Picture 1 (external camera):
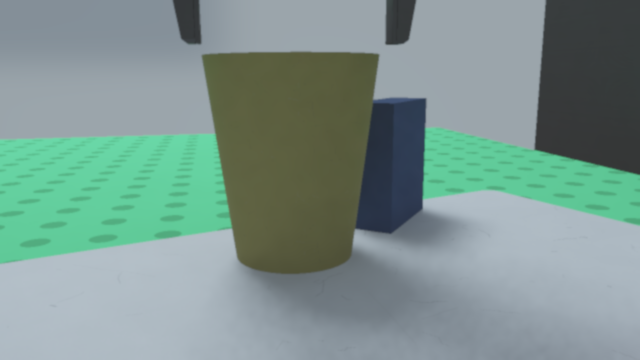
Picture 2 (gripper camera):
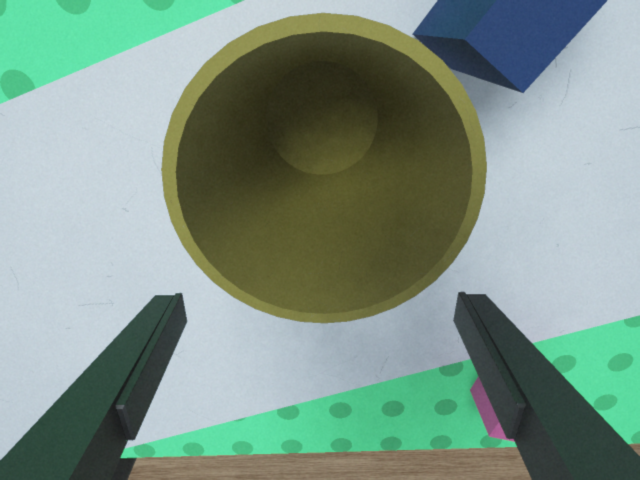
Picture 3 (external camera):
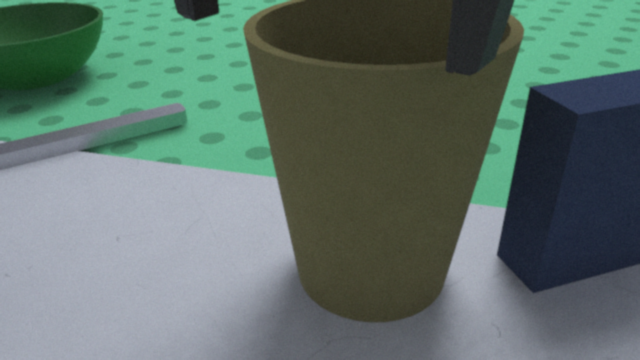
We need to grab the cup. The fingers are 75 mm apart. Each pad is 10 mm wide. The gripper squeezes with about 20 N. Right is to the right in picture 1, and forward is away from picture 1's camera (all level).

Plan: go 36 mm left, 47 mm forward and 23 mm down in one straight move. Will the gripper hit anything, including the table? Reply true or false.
true
